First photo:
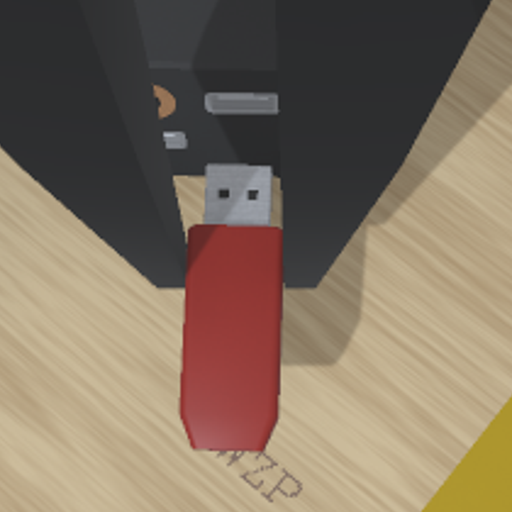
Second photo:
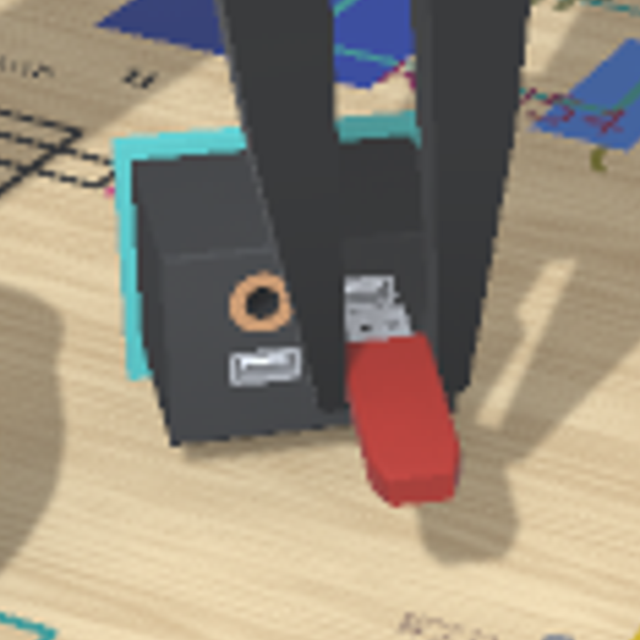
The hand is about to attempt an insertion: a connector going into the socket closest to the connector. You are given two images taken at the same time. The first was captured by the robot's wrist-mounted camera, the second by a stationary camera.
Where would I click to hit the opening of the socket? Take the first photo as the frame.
[242, 103]
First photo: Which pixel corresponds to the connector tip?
[239, 168]
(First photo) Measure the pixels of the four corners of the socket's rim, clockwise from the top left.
[210, 95], [274, 97], [274, 110], [211, 109]
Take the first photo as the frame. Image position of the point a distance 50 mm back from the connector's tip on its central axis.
[228, 440]
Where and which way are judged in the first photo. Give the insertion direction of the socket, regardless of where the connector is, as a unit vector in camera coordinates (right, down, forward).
[0.00, -0.95, 0.31]
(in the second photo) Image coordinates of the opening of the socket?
[359, 293]
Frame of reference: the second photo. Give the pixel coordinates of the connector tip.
[373, 317]
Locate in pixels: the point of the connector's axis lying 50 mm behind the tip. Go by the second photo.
[419, 484]
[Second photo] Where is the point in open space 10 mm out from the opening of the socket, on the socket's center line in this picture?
[368, 317]
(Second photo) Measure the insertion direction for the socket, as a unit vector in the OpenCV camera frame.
[-0.28, -0.53, 0.80]
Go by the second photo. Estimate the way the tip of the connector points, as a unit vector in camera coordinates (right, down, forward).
[-0.25, -0.66, 0.71]
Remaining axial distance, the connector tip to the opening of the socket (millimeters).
16.0 mm
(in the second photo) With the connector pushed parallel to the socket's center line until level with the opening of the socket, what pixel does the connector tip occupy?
[357, 278]
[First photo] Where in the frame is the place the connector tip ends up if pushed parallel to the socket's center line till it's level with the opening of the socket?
[241, 93]
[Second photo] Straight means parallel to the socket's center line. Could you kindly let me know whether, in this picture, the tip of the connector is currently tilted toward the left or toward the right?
The tip is tilted toward the right.
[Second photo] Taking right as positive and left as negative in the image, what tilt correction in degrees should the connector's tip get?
-4°
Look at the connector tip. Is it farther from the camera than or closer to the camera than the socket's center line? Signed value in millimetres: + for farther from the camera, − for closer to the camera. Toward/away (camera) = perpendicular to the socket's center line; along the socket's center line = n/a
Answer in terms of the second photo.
-3.3
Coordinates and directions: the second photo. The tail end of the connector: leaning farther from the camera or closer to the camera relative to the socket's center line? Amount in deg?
farther, 8 degrees
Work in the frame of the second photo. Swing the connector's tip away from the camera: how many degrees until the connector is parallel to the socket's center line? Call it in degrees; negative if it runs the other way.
8
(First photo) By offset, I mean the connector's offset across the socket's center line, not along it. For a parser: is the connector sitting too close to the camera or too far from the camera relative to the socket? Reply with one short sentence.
It is too close to the camera.
